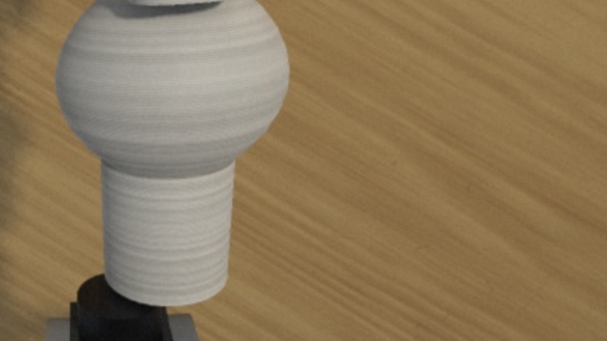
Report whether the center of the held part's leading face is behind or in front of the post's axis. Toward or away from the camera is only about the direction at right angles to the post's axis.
behind
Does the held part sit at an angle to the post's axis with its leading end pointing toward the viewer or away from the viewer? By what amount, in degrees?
0.0 deg
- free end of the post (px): (118, 293)
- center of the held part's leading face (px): (164, 272)
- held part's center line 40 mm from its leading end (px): (168, 38)
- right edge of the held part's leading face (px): (226, 273)
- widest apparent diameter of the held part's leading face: 122 px
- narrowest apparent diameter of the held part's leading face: 63 px
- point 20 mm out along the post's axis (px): (116, 185)
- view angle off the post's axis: 56.2 deg
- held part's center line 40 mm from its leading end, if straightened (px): (168, 38)
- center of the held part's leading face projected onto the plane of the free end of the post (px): (164, 276)
